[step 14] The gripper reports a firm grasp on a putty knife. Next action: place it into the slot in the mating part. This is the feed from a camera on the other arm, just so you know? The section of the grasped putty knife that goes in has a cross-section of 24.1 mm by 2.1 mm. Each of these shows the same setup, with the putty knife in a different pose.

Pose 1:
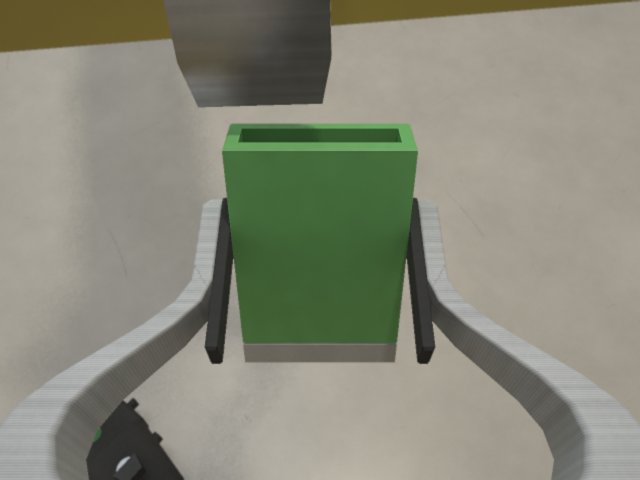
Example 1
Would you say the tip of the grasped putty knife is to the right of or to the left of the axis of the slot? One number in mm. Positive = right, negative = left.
-10
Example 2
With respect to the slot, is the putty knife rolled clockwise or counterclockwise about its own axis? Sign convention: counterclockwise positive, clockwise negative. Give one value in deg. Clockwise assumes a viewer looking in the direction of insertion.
-1
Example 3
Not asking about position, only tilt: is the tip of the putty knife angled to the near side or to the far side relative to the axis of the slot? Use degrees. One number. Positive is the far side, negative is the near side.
5
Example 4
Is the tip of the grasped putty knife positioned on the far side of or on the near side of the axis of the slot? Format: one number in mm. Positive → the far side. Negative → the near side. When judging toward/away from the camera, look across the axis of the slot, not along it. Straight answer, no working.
0
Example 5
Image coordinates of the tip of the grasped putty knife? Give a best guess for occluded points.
(260, 104)
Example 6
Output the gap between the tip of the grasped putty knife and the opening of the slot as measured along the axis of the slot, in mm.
6

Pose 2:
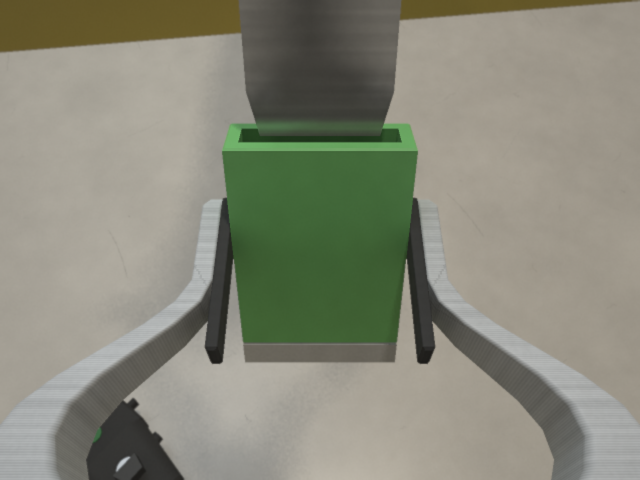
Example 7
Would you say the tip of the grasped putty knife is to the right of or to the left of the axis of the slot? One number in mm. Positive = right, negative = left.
0
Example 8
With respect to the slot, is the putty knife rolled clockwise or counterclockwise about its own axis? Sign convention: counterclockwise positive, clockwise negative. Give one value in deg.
0
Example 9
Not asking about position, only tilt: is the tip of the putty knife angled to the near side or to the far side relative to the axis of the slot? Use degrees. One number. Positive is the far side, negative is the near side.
0
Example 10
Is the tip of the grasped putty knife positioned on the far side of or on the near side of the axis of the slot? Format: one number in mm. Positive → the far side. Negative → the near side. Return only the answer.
0
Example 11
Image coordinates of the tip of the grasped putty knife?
(319, 134)
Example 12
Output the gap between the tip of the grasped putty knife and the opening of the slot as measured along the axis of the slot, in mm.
0

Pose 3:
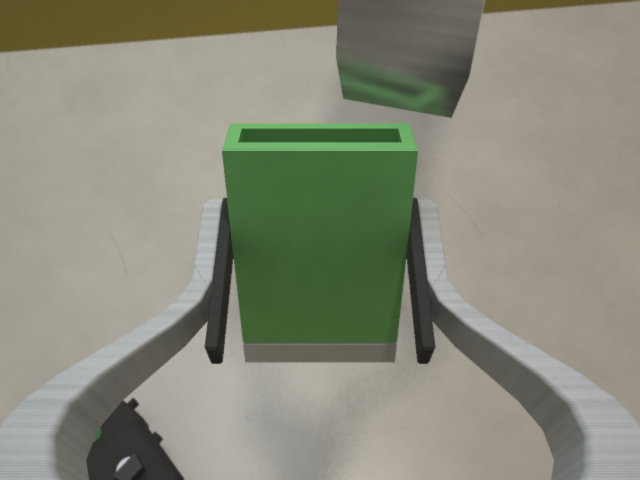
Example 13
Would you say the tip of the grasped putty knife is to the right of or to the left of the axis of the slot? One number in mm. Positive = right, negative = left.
13
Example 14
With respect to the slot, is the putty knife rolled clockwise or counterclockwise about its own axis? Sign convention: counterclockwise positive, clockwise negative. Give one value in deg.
-20
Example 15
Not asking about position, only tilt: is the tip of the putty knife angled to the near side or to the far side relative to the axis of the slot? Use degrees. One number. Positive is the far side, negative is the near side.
0
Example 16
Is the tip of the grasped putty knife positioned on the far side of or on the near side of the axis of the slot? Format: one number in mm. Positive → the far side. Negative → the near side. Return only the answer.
11
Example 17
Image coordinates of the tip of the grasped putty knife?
(396, 107)
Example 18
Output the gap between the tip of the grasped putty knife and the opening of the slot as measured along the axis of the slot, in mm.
1

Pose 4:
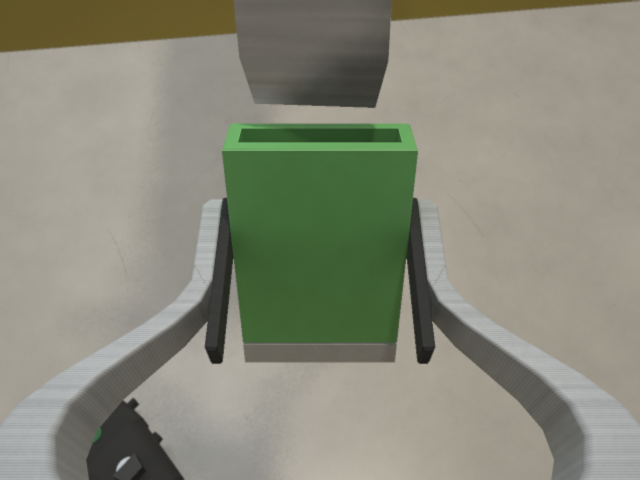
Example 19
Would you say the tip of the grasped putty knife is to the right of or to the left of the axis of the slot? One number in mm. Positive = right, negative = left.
-1
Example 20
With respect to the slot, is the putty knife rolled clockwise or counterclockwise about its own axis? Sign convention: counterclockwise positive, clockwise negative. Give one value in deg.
-7
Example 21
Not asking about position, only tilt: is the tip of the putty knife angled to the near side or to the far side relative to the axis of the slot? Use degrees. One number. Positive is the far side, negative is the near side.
0
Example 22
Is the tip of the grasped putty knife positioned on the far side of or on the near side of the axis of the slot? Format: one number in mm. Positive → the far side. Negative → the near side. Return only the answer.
2
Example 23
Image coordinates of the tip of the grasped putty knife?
(314, 104)
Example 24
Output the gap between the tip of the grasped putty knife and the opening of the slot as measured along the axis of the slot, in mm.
5

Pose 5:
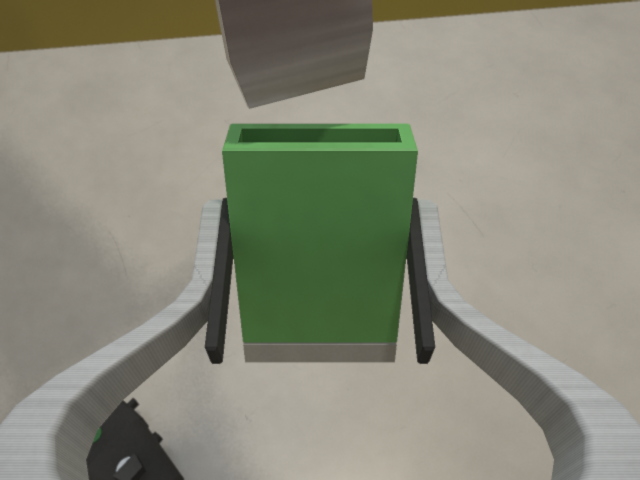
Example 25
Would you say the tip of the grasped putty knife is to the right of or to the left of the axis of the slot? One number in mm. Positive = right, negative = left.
-2
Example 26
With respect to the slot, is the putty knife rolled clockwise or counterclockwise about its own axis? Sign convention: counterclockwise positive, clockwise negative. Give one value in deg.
24
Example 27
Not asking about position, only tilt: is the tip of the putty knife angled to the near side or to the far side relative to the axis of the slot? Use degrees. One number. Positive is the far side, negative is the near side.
0
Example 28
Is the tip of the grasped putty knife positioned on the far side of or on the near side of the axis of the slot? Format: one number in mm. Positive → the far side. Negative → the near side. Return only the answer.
0
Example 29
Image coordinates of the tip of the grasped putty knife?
(307, 92)
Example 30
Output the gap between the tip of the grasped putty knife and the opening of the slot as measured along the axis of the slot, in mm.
8

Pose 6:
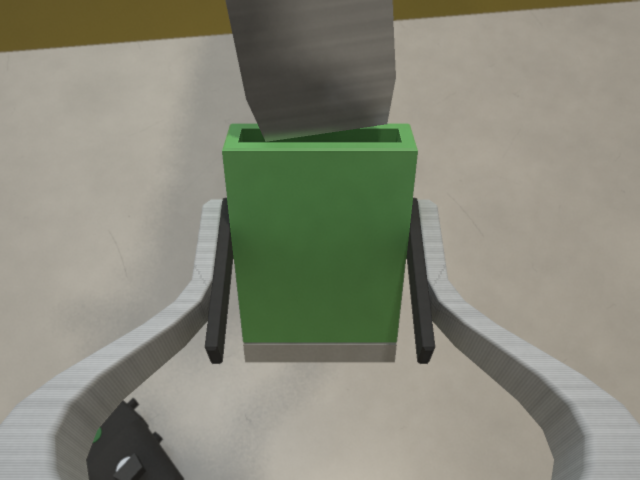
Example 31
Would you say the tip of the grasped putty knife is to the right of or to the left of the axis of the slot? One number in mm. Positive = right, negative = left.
1
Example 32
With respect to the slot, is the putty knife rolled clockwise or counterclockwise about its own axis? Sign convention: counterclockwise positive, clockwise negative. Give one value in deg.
4
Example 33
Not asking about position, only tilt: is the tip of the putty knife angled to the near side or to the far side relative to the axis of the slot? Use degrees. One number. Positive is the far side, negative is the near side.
0
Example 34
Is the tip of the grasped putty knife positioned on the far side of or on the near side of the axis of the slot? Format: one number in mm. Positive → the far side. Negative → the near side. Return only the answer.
-2
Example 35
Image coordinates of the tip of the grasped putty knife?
(326, 131)
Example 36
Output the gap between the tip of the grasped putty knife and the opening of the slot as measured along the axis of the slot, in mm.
1

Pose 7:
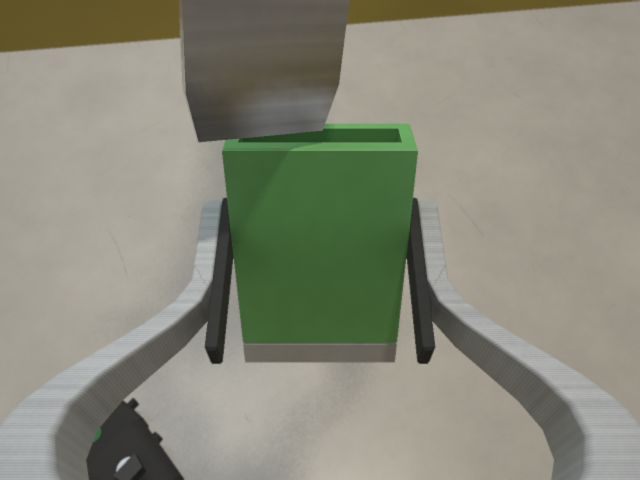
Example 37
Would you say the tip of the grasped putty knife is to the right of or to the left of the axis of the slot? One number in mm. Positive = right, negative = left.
-10
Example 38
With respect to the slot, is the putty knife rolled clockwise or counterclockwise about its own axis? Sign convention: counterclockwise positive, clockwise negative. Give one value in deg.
23
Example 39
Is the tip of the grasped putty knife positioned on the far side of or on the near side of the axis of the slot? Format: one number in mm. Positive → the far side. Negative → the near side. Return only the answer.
-7
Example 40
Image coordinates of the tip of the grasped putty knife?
(262, 134)
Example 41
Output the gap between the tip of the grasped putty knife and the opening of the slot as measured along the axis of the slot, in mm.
3

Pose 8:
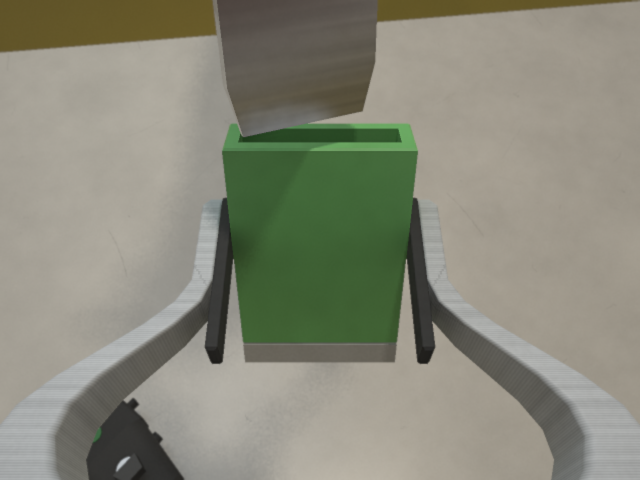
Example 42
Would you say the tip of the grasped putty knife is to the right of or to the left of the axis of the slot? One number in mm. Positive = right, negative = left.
-3
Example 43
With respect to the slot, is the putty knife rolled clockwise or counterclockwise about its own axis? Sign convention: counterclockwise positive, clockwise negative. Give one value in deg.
25
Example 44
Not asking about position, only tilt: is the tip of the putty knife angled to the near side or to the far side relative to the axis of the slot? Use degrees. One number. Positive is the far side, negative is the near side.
0
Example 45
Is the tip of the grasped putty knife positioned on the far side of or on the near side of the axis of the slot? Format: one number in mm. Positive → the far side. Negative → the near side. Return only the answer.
-6
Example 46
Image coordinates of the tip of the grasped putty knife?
(303, 122)
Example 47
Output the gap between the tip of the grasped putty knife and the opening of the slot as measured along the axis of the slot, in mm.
5
